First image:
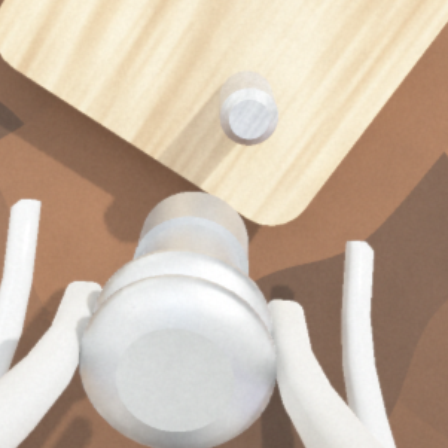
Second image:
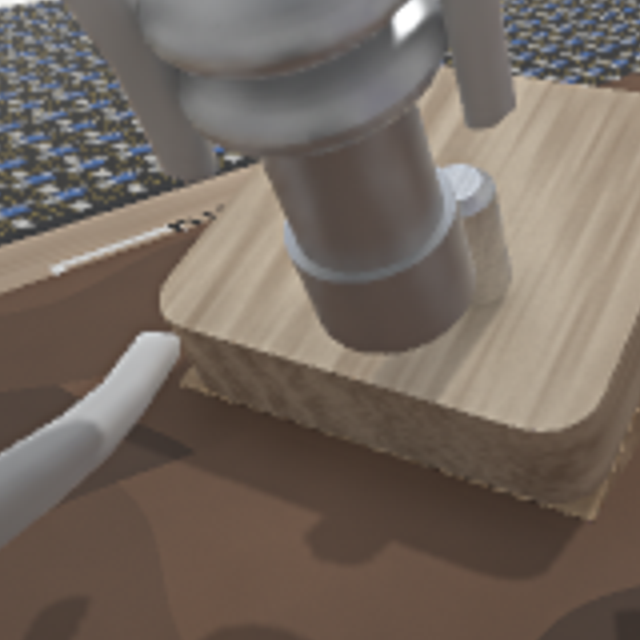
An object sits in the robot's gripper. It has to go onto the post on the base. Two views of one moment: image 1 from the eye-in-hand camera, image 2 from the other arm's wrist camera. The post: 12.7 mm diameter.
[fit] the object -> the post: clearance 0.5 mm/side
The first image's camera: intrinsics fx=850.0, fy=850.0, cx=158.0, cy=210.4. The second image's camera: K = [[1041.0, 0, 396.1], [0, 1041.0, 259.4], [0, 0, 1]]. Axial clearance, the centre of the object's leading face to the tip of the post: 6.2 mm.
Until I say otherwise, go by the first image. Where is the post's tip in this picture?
(249, 119)
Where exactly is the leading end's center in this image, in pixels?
(194, 241)
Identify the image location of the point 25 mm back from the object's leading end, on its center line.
(187, 290)
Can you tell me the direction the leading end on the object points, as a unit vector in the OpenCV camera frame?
[0.09, -0.34, 0.93]
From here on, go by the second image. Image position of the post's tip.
(455, 182)
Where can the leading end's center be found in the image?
(395, 289)
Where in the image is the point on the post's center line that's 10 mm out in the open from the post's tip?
(444, 136)
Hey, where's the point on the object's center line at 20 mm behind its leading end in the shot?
(360, 191)
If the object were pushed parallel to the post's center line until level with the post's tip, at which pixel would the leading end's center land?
(404, 316)
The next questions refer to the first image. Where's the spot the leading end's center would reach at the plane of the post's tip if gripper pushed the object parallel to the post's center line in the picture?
(194, 231)
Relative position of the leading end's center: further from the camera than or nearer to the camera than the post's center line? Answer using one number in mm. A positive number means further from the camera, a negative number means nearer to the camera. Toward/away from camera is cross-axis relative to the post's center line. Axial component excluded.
25.8
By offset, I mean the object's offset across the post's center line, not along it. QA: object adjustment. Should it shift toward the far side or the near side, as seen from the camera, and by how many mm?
Near side, 25.8 mm
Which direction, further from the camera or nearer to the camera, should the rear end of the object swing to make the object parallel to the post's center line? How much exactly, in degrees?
1.0° nearer
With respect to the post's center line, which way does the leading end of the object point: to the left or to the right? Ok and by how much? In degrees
1.4° right
